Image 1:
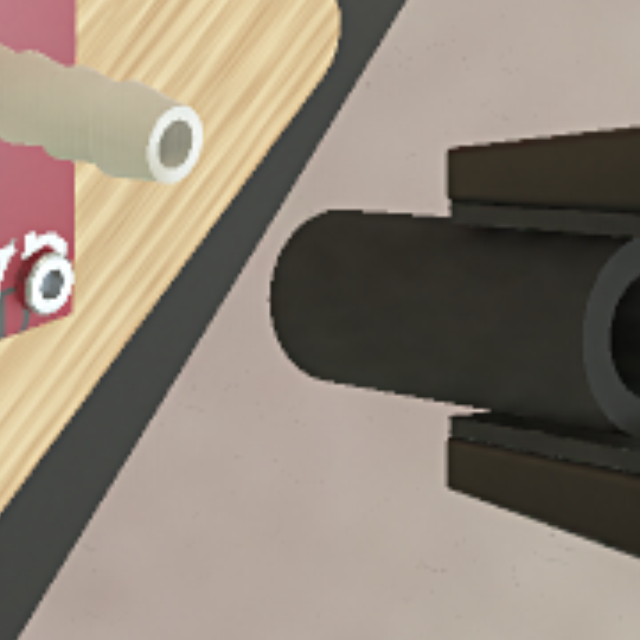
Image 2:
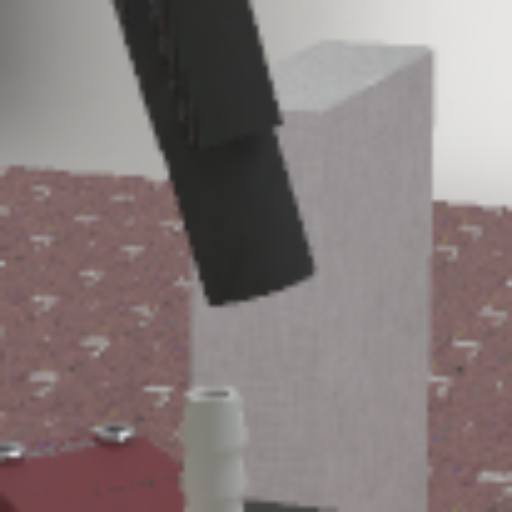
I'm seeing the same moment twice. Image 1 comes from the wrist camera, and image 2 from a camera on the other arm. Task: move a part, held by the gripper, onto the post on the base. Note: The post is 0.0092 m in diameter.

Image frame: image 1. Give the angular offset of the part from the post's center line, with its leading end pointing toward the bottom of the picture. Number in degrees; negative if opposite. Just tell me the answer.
8
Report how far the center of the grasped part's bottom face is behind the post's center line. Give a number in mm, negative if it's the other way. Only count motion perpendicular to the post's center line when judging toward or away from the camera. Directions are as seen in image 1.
7
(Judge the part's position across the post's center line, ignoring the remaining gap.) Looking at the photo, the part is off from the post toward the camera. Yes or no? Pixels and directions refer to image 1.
No
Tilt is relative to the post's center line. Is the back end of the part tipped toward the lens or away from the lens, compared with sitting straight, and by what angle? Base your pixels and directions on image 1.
Toward the lens, 16°
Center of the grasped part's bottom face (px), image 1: x=336, y=295
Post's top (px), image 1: x=175, y=144
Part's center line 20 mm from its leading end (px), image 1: x=495, y=315
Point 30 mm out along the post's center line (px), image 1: x=447, y=229
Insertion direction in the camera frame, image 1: [-0.70, -0.21, 0.69]
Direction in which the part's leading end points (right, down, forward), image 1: [-0.52, 0.00, 0.85]
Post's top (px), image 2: x=213, y=394
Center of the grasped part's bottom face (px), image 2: x=262, y=288
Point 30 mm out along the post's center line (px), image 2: x=211, y=178
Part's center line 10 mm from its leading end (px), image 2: x=240, y=215
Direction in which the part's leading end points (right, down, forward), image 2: [0.28, 0.96, 0.11]
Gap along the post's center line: 17 mm
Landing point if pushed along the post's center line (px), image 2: x=262, y=413
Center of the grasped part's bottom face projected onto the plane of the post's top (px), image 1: x=192, y=244
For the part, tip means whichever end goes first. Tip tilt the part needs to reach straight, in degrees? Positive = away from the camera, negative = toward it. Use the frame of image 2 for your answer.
+8°
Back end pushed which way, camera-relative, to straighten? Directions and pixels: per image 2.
Toward the camera.
